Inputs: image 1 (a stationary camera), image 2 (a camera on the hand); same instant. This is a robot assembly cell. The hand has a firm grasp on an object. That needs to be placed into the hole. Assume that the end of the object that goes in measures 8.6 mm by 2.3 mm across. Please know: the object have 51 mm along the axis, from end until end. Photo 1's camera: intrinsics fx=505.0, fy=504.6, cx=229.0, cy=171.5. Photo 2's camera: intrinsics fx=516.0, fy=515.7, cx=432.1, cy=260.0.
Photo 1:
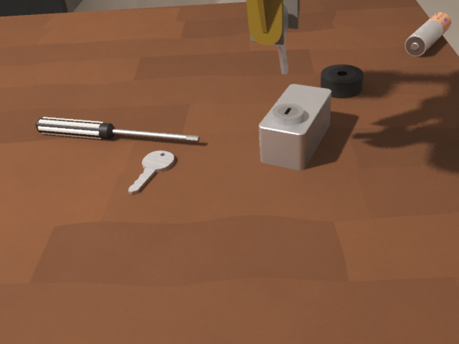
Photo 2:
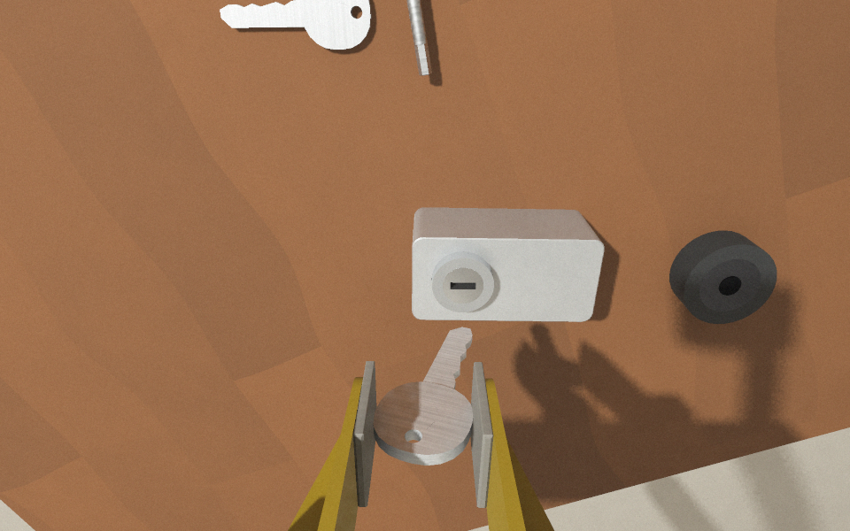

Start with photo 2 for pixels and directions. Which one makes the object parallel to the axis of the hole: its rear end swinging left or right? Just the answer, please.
Right

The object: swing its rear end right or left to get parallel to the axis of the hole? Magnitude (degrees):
Right, 19°

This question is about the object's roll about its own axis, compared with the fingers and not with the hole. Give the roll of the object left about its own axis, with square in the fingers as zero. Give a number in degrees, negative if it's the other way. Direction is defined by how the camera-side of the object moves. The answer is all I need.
0

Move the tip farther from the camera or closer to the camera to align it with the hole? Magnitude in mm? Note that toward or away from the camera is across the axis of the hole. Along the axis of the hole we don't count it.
Farther, 1 mm

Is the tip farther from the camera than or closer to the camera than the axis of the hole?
Closer

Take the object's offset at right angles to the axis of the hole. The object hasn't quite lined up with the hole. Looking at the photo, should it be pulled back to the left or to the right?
It should be pulled back to the right.

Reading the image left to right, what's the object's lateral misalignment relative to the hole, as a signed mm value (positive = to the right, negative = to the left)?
-1 mm

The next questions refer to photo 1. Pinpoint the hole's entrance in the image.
(287, 111)

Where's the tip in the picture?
(285, 72)

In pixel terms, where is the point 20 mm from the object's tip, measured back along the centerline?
(282, 50)

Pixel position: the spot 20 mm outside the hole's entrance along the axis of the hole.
(287, 85)

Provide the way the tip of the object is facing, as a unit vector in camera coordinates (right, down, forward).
[0.19, 0.57, 0.80]

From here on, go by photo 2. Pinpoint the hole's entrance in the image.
(463, 285)

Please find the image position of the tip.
(466, 330)

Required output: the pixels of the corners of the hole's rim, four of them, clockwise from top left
(450, 282), (476, 282), (475, 289), (450, 289)

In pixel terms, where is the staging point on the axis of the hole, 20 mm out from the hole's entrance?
(466, 316)

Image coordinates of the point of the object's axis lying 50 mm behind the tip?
(407, 454)

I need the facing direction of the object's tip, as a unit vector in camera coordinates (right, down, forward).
[0.32, -0.43, 0.85]

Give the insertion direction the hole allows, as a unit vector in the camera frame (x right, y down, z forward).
[-0.01, -0.44, 0.90]

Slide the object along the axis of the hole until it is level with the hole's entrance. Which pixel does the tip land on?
(460, 283)

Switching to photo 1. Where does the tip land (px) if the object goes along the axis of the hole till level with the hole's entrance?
(286, 111)

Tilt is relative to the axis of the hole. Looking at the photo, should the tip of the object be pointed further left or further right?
It should be pointed further left.
